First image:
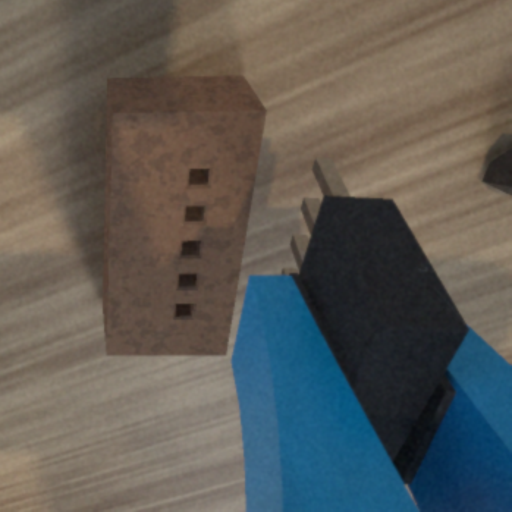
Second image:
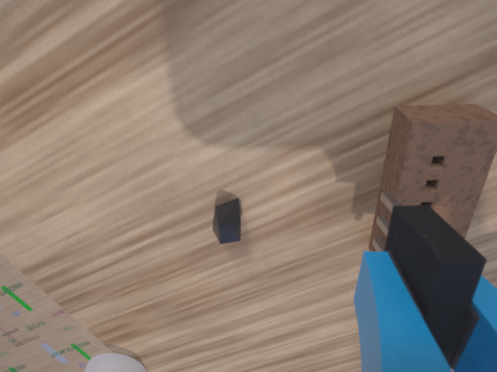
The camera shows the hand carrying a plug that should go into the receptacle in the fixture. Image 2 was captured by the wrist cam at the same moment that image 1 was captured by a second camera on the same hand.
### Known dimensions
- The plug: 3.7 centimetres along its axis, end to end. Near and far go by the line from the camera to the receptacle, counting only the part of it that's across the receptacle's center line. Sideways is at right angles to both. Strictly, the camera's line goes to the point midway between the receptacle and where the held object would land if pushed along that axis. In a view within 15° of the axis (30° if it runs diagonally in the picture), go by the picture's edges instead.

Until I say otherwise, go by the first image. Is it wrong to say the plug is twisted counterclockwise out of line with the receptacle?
Yes
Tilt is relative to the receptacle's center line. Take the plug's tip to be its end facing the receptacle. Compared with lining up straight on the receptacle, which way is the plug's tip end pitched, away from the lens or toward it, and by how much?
Toward the lens, 2°
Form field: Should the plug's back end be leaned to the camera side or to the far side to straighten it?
The back end should be leaned 2° to the camera side.
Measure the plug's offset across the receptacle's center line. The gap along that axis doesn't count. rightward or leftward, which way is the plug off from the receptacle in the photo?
rightward
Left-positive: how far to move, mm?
18 mm
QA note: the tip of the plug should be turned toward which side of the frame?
Left
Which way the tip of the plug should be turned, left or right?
It should be turned to the left.
